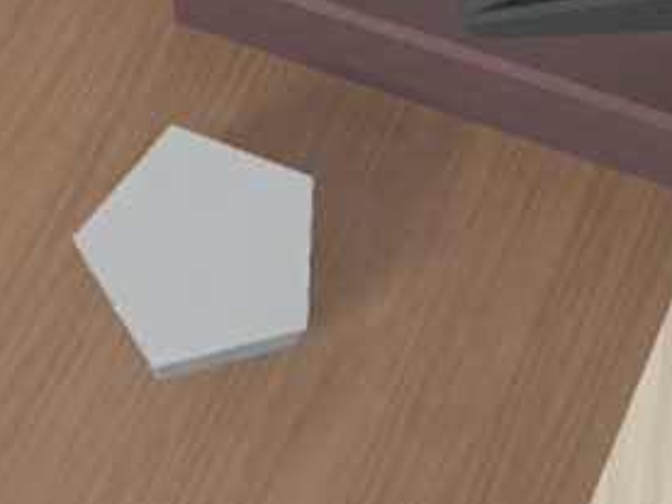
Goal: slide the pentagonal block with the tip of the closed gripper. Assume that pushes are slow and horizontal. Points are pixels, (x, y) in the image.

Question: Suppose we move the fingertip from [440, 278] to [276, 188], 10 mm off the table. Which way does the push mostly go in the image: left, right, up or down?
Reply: left

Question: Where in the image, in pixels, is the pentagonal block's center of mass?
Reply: [203, 259]

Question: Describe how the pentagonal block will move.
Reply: It slides, and turns counterclockwise by about 15° (seen from above).
